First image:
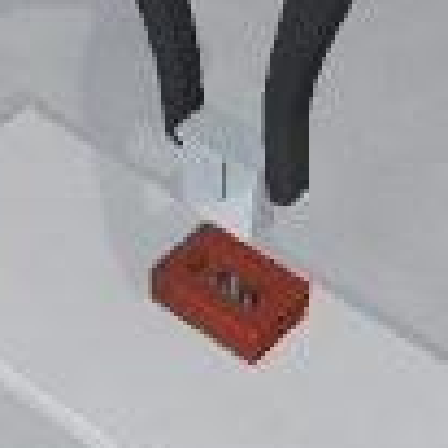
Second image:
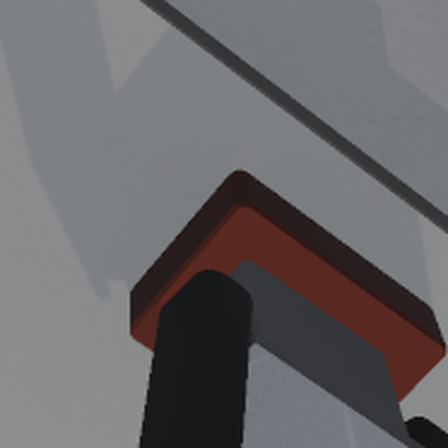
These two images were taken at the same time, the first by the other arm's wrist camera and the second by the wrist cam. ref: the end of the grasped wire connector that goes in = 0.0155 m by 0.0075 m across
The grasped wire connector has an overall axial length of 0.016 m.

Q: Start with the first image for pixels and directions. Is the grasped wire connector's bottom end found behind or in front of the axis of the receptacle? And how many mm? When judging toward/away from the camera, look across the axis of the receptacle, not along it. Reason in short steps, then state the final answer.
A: The first image: leading end at (227, 212), receptacle at (230, 275)
The second image: leading end at (289, 337), receptacle at (289, 342)
Let g be the gap along the axis, d the offset away from the first image's camera, and s the offset to the right in the first image
s ≈ -1.3 mm
In the first image it looks 10.7 mm out along the axis: 0.7 g + 0.72 d = 10.7
In the second image it looks -0.4 mm out along the axis: 0.48 g - 0.85 d + 0.2 s = -0.4
Solving: g = 9.6 mm, d = 5.6 mm
So: behind, 5.6 mm
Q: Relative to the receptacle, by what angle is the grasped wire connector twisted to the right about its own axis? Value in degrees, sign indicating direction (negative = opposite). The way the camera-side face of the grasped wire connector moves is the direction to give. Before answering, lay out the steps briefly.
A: Across its leading end, its midline runs from (193, 192) to (261, 233)
Matched to the receptacle, that would run from (193, 192) to (261, 233)
So it's rolled about 0°
So: 0
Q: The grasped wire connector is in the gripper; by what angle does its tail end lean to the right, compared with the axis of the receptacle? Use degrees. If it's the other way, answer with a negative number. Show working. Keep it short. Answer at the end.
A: Leading end at (227, 212)
10 mm back along its center line: (229, 167)
If it were straight, that would be at (229, 167)
The difference has a component of 0.0 px to the left
At about 5.88 px/mm, that's 0.0 / 5.88 = 0.0 mm
Its tail end leans asin(0.0 / 10) = 0° that way
So: 0
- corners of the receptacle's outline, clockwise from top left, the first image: (183, 266), (210, 243), (277, 285), (251, 309)
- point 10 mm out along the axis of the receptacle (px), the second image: (300, 398)
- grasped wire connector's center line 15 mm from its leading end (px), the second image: (307, 430)
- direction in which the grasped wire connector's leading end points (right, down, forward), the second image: [-0.01, -0.49, 0.87]
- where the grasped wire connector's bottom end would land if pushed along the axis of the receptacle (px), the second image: (279, 286)
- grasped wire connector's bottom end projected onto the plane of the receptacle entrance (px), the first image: (224, 252)
